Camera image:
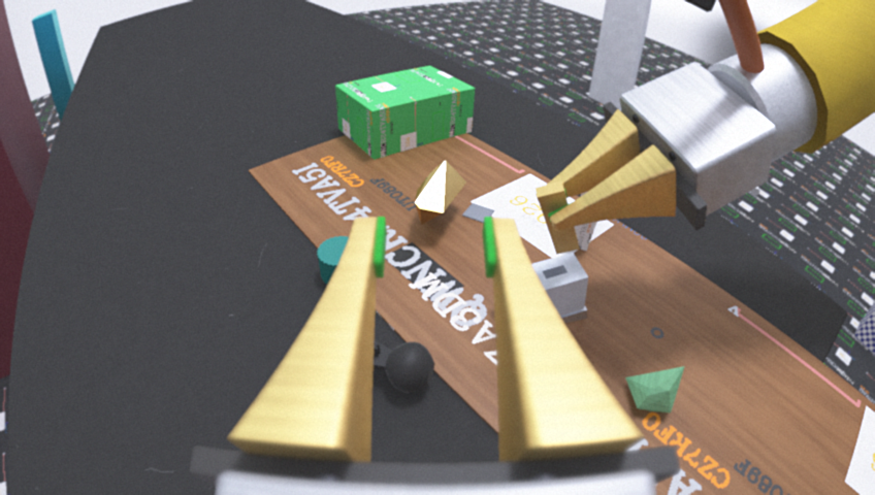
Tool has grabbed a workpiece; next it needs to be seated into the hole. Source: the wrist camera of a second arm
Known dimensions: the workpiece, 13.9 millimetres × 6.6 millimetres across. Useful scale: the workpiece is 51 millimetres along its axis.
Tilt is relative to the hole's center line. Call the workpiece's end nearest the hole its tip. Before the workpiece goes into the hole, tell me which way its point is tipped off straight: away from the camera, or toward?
Away

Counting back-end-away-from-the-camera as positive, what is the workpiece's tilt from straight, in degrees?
-13 degrees

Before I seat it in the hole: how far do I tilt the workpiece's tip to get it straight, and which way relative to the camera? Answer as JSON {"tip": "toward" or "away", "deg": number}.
{"tip": "toward", "deg": 13}

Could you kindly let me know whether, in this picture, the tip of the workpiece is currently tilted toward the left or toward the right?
The tip is tilted toward the right.

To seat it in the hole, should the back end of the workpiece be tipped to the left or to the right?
right

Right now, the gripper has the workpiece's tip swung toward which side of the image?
Right

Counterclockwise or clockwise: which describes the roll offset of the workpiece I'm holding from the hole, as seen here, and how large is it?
Clockwise, 16°.

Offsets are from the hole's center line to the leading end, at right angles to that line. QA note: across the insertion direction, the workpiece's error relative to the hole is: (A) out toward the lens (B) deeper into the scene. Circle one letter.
B

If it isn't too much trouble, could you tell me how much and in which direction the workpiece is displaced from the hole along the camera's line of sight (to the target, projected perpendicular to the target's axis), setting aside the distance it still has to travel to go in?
3 mm away from the camera

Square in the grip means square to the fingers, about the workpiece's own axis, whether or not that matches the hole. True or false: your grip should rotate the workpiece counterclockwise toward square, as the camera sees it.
True

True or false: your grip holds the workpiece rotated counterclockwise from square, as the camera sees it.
False

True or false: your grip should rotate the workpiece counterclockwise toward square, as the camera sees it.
True

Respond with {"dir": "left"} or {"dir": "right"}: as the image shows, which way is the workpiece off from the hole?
{"dir": "right"}

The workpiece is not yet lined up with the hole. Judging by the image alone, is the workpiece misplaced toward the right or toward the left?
Toward the right
